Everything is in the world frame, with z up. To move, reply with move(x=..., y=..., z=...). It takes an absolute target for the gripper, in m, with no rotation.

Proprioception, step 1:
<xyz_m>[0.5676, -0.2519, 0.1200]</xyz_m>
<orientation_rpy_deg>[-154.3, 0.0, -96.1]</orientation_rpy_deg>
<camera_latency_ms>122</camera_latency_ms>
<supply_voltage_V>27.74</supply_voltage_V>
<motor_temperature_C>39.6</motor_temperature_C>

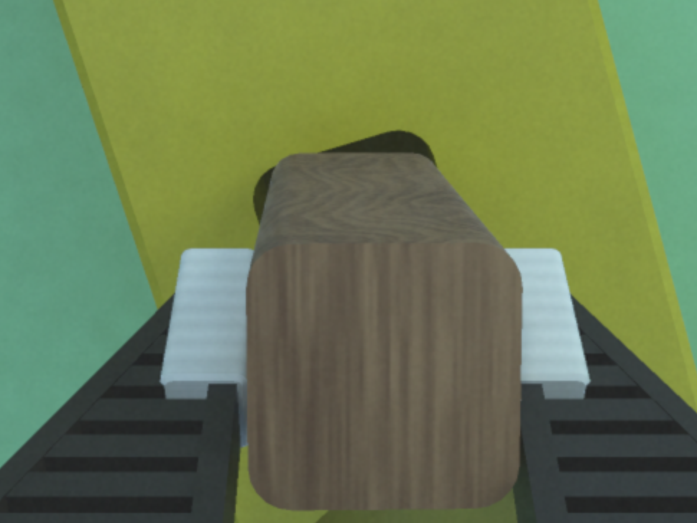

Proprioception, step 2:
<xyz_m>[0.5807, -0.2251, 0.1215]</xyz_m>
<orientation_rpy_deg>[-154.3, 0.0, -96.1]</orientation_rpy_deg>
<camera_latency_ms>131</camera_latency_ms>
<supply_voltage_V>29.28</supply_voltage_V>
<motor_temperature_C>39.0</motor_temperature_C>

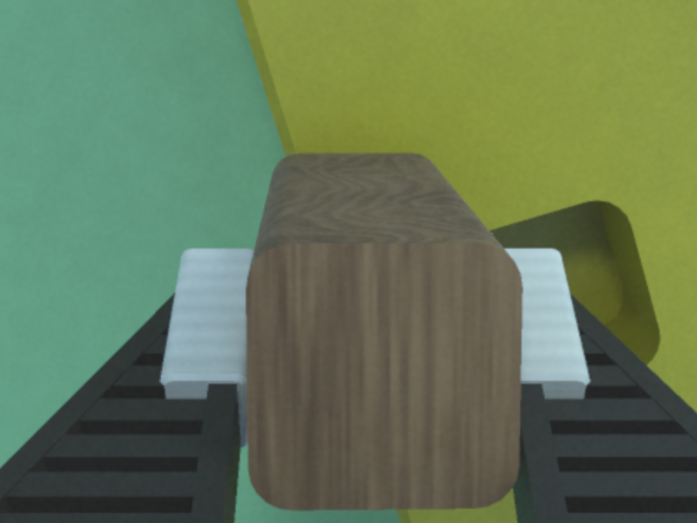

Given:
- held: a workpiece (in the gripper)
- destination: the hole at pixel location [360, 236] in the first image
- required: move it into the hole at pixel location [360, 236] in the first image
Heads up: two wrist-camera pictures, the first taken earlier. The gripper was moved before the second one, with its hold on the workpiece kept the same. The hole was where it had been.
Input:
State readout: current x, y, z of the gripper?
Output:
[0.5807, -0.2251, 0.1215]
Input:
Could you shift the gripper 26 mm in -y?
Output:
move(x=0.5807, y=-0.2511, z=0.1215)
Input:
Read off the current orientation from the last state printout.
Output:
[-154.3, 0.0, -96.1]
